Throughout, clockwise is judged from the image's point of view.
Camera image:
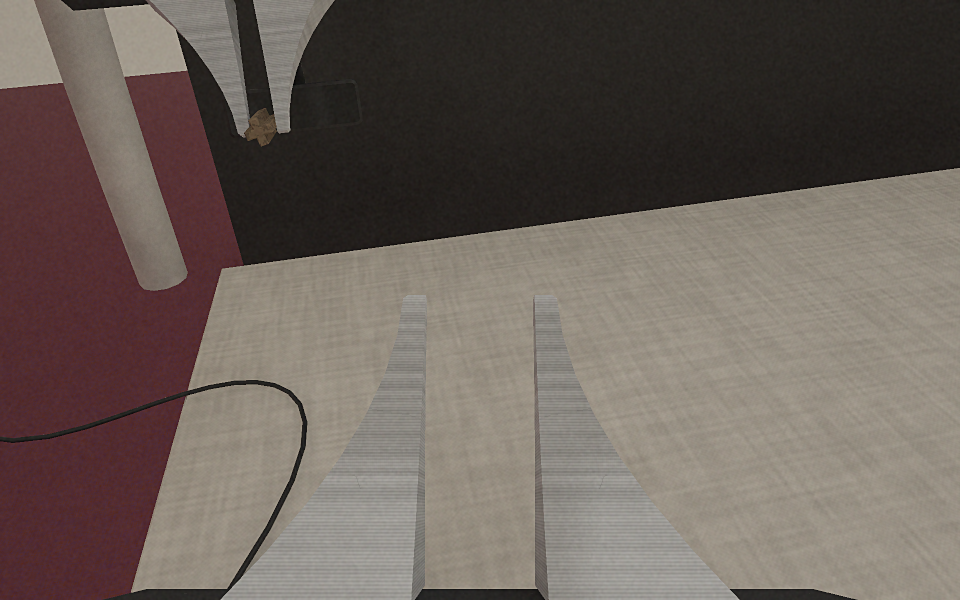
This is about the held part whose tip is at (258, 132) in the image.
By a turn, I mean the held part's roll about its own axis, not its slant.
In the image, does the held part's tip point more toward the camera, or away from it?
Toward
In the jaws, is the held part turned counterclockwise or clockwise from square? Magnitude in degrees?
Counterclockwise, 13.9 degrees
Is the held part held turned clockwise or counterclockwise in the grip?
Counterclockwise
